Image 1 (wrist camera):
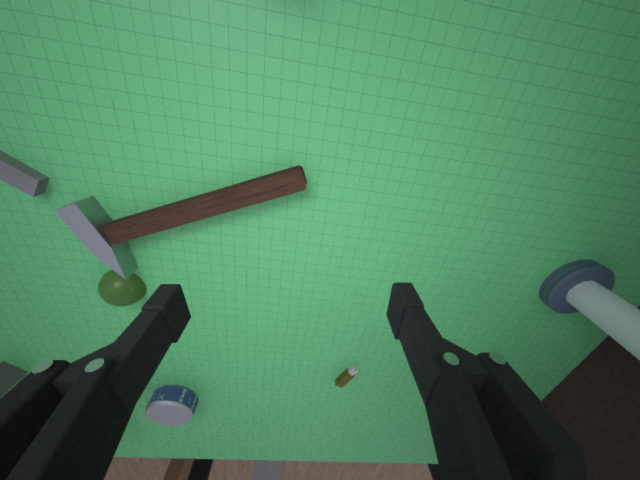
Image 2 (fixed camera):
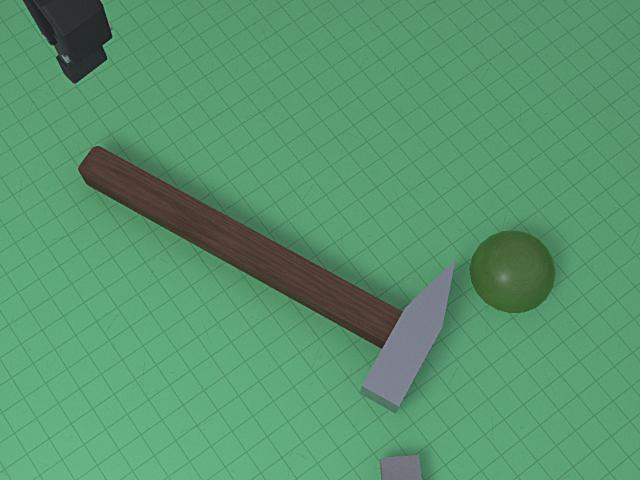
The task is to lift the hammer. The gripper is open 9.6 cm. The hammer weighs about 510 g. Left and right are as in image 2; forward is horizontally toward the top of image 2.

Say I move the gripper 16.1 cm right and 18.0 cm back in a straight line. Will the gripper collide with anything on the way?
No.
